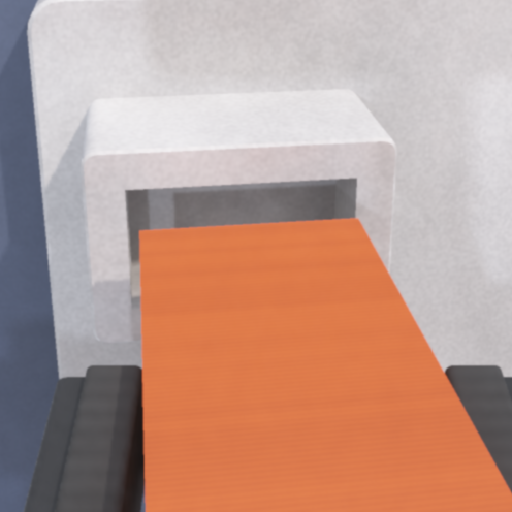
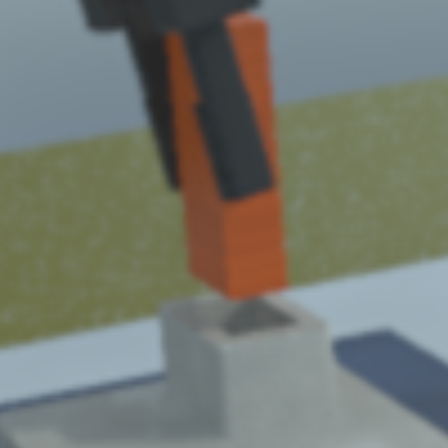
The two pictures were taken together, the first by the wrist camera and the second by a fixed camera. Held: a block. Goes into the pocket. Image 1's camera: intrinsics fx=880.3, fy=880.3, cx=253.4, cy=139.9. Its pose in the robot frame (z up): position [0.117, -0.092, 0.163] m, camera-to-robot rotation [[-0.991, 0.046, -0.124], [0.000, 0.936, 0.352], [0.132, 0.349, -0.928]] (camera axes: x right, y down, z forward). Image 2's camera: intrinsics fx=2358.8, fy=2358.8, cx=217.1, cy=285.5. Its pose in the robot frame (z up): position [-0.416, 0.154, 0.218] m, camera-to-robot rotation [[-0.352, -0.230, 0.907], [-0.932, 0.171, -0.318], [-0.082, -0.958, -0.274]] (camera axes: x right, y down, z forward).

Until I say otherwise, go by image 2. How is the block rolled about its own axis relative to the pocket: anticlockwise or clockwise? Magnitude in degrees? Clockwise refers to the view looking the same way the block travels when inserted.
0.0°
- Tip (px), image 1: (250, 274)
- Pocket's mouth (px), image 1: (243, 244)
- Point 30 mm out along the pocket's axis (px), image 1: (276, 369)
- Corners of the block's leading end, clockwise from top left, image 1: (139, 230), (358, 217), (353, 316), (144, 331)
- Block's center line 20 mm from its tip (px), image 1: (273, 362)
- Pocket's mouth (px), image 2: (242, 313)
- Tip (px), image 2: (237, 282)
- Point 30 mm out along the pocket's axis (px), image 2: (232, 194)
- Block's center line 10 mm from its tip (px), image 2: (234, 243)
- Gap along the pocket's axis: 8.0 mm
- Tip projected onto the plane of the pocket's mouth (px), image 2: (240, 313)
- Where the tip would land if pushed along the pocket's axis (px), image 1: (243, 246)
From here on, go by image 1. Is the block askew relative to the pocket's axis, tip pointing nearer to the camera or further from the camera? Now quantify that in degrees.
0.0°
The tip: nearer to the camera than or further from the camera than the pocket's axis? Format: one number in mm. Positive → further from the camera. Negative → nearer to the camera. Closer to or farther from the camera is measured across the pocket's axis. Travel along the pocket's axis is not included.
0.4
